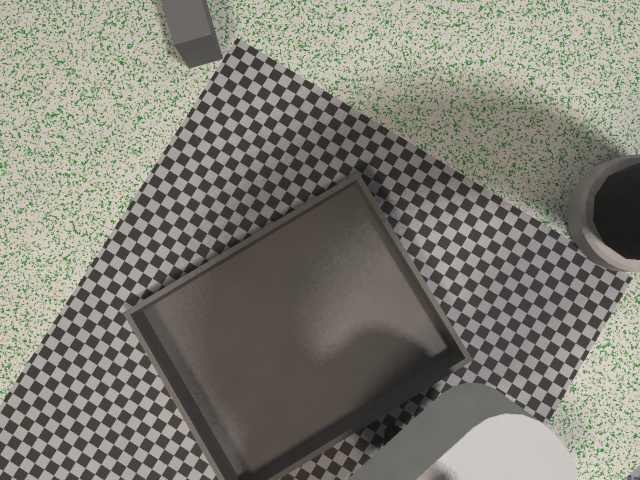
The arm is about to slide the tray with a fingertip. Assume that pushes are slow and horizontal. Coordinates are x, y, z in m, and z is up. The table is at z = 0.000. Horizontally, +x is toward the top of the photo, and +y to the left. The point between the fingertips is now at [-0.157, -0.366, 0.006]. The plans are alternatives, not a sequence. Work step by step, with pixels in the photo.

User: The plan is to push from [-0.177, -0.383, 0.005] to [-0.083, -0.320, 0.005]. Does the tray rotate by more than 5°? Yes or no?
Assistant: Center of mass: [298, 332]
Path: [415, 458] to [333, 334]
Looking along the push, its line passes 0.022 m right of the center of mass.
Pushing on the right turns it counterclockwise.
Answer: Yes

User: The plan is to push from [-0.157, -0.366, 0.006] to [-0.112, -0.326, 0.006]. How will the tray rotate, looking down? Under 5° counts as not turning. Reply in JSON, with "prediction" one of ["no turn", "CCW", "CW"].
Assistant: Center of mass: [298, 332]
Path: [393, 432] to [341, 372]
Looking along the push, its line passes 0.004 m right of the center of mass.
That leaves almost no lever to turn it.
Answer: {"prediction": "no turn"}

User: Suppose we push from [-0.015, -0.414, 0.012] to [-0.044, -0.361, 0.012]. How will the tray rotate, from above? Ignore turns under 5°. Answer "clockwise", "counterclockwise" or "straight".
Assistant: Center of mass: [298, 332]
Path: [455, 246] to [386, 284]
The line of the push goes through the center of mass.
That leaves almost no lever to turn it.
Answer: straight

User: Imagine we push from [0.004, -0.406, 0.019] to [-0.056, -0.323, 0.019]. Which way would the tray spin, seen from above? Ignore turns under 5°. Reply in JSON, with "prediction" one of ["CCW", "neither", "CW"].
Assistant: Center of mass: [298, 332]
Path: [446, 220] to [337, 301]
Looking along the push, its line passes 0.003 m right of the center of mass.
That leaves almost no lever to turn it.
Answer: {"prediction": "neither"}

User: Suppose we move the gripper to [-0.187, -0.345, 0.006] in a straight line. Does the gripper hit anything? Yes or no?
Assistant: Path of the gripper's tip: [393, 432] to [366, 472]
Height above the table: 0.006 m to 0.006 m
Nothing is in the way.
Answer: No
